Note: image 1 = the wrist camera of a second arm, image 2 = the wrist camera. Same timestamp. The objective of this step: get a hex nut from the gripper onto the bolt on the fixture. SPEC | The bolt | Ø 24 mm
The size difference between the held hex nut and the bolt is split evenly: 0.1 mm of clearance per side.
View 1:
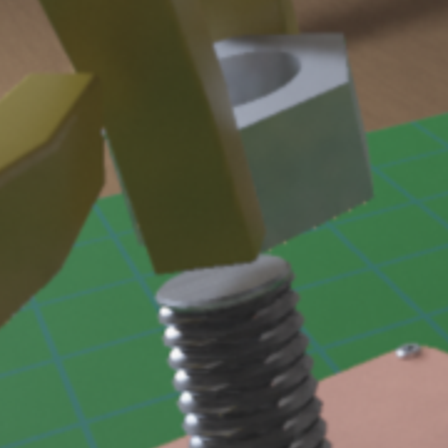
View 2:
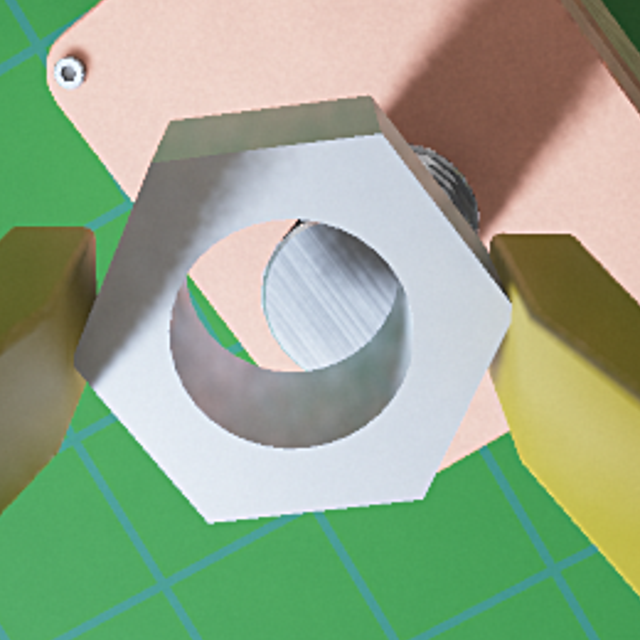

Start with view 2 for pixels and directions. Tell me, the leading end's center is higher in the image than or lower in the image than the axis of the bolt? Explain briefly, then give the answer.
Leading end at (292, 272), bolt at (350, 303)
Gap along the axis ≈ 12.5 mm
Pushed straight on, it lands at (317, 239)
Its miss has a component of 61.0 px up in the image
Scale that way ≈ 7.7 px/mm
Offset = 61.0 / 7.7 = 7.9 mm
Answer: Higher
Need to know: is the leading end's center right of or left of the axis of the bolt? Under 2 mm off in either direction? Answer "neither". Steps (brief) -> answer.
Leading end at (292, 272), bolt at (350, 303)
Gap along the axis ≈ 12.5 mm
Pushed straight on, it lands at (317, 239)
Its miss has a component of 34.4 px left
Scale that way ≈ 8.0 px/mm
Offset = 34.4 / 8.0 = 4.3 mm
Answer: Left
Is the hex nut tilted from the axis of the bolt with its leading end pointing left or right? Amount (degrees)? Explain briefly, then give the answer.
Leading end at (292, 272)
20 mm back along its center line: (291, 335)
If it were straight, that would be at (243, 336)
The difference has a component of 47.0 px right
At about 9.76 px/mm, that's 47.0 / 9.76 = 4.8 mm
Its back end leans asin(4.8 / 20) = 14° that way, so its leading end points left
Answer: Left, 14°
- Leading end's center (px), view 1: (258, 191)
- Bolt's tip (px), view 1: (222, 277)
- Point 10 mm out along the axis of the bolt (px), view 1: (210, 219)
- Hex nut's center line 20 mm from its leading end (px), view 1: (229, 83)
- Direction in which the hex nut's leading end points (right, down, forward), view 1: [0.22, 0.91, 0.35]
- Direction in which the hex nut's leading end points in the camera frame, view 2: [0.02, -0.27, 0.96]
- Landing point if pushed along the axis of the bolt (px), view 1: (273, 262)
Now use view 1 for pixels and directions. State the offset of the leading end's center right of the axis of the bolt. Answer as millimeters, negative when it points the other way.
8.8
